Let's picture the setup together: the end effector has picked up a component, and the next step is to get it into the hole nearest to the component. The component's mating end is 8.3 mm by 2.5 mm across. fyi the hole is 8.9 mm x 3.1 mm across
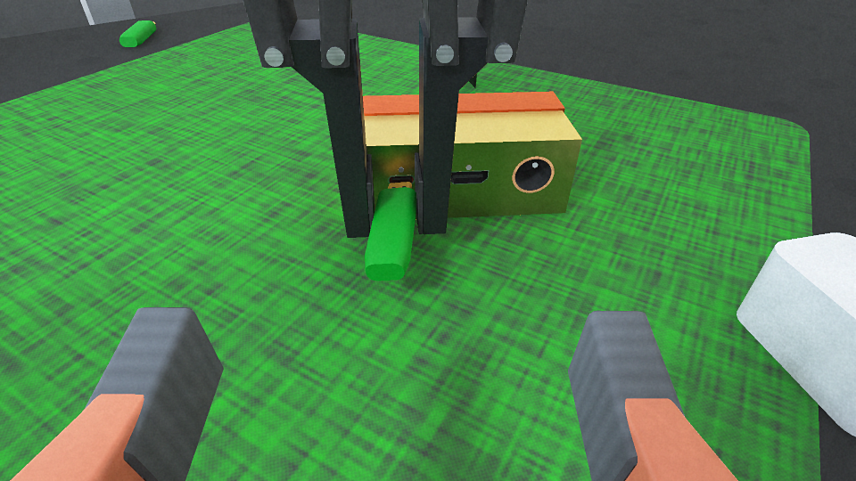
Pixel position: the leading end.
x=400, y=184

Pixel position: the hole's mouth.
x=401, y=179

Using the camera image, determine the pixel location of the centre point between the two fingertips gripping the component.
x=395, y=219

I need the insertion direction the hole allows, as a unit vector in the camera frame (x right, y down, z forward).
[-0.09, -0.63, 0.77]

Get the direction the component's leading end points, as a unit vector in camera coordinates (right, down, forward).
[0.06, -0.66, 0.74]

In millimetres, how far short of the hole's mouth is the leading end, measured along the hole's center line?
5.0 mm

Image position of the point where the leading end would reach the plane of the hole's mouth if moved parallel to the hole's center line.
x=399, y=177

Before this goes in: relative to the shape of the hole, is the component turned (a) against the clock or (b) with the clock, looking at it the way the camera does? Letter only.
a

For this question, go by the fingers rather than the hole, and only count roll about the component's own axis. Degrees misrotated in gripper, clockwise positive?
-8.6°

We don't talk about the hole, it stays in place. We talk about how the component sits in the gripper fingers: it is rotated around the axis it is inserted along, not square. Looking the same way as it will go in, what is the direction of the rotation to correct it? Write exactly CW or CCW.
CW

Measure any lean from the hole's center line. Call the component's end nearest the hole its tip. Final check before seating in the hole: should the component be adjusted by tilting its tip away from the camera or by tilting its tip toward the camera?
It should be adjusted by tilting its tip 2.4° away from the camera.

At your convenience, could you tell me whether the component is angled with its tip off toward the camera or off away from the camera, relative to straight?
Toward

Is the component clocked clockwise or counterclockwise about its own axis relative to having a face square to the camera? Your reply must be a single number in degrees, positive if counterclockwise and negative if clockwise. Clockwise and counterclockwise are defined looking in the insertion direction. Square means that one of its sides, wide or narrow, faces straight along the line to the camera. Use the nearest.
+18.0

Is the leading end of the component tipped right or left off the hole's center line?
right

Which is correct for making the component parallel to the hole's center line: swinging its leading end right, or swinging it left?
left

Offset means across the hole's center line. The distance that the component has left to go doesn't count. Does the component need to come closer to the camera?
No.

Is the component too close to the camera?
Yes.
